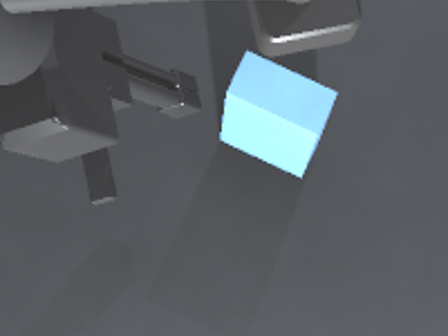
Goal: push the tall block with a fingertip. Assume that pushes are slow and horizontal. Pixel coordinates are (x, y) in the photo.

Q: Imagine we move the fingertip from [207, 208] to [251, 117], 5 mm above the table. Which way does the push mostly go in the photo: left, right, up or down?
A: up

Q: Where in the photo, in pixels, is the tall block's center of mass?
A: [275, 117]

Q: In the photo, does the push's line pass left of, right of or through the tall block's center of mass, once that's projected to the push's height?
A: Left of it

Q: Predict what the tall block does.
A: It slides, and turns clockwise by about 45° (seen from above).
